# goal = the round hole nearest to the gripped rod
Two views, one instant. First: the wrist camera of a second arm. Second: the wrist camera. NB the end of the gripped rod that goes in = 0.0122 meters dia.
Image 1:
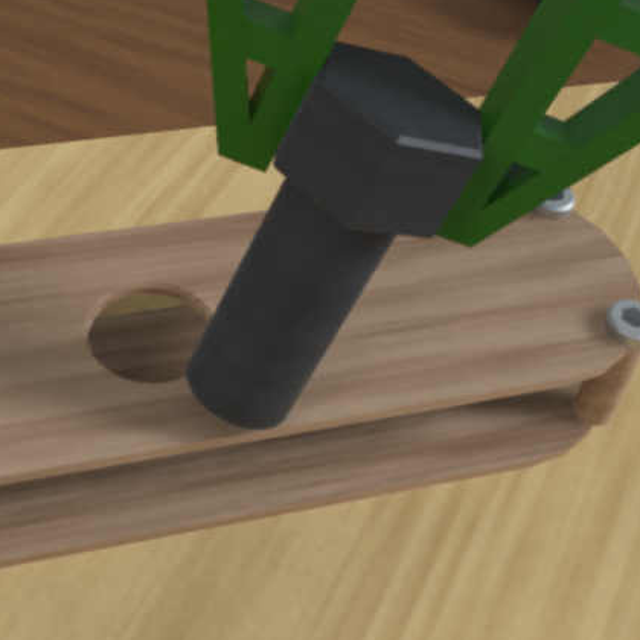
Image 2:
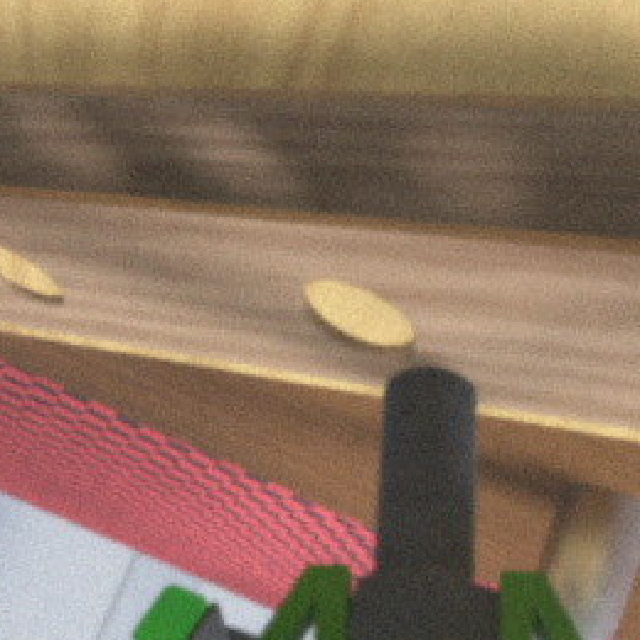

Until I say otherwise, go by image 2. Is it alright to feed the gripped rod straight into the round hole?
Not yet. Tilt the gripped rod's rear end 15 deg left and 14 deg farther from the camera, pivoting on its leading end. Shift the gripped rod 12 mm left and 6 mm closer to the camera. Then slide it straight in.
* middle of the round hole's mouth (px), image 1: (151, 330)
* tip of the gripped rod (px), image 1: (238, 387)
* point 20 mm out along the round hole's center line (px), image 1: (158, 201)
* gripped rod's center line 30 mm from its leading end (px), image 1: (362, 167)
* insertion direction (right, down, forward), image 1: [-0.08, 0.72, 0.69]
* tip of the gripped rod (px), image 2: (430, 396)
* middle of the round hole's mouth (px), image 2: (356, 321)
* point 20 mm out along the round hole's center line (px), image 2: (295, 467)
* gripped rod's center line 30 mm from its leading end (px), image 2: (422, 611)
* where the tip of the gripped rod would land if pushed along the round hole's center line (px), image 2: (435, 381)
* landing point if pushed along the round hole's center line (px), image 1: (236, 400)
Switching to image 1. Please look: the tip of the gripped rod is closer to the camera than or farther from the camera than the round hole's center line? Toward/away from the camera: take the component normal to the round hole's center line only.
closer
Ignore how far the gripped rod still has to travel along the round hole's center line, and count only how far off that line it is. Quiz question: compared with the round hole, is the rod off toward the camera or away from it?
Toward it
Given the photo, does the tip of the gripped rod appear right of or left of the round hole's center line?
right
